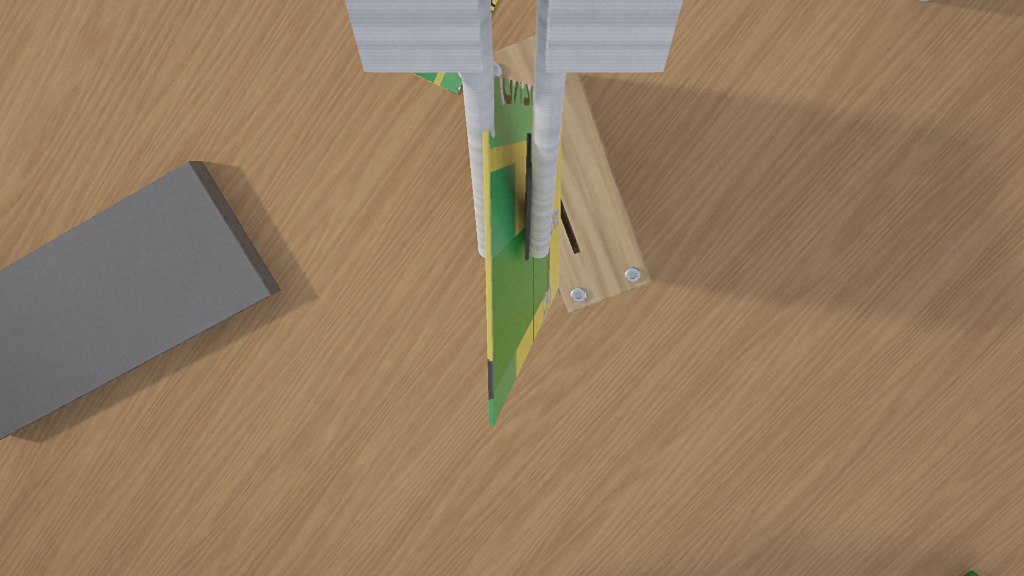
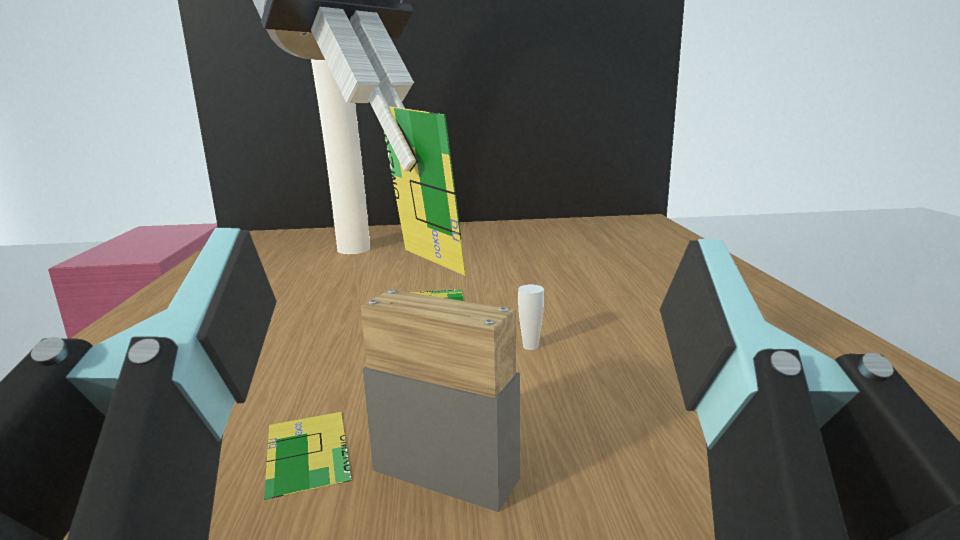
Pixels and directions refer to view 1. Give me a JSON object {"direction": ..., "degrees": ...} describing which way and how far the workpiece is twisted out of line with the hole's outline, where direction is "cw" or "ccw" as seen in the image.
{"direction": "cw", "degrees": 21}
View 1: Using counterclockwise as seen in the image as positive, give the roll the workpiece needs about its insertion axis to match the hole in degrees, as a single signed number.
21
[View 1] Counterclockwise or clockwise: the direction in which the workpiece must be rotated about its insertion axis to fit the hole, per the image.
counterclockwise
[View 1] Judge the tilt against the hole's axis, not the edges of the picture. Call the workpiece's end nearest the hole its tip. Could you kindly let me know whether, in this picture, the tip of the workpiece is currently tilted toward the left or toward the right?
The tip is tilted toward the right.
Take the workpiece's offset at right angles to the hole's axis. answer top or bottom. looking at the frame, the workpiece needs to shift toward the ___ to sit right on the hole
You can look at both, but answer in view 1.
top
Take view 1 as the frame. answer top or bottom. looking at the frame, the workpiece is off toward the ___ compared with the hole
bottom
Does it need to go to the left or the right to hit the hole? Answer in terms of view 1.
left
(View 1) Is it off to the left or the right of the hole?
right
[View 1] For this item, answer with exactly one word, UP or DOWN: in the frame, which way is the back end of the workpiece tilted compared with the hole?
DOWN
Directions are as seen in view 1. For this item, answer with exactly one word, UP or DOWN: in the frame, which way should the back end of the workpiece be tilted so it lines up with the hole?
UP
